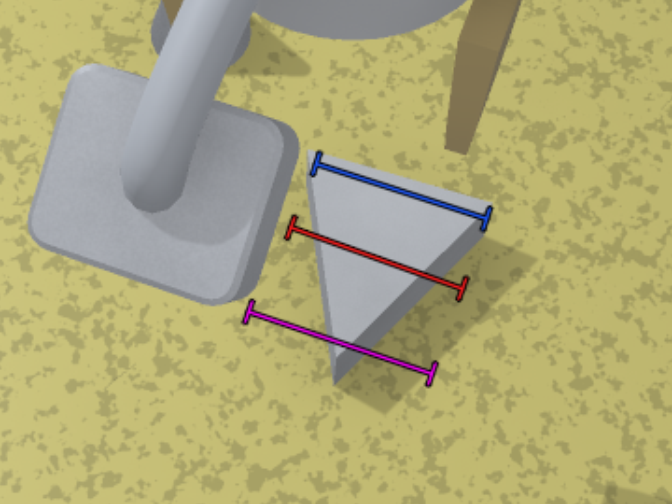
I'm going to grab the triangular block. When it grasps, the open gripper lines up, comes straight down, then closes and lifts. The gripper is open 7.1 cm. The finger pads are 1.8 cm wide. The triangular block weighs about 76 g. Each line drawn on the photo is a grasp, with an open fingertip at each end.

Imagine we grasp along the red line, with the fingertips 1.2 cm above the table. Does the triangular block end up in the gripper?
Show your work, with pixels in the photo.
Open fingertips: (290, 227) and (462, 288)
Way in: clear.
The fingers overlap it by 1.6 cm from their tips.
Width at the pads: 5.9 cm
Once gripped, the pads press on it about 25° from head-on.
Weight: about 76 g
Center of mass: (376, 250), 0.2 cm horizontally from the middle of where it's gripped
The pads can hold that.
Answer: Yes
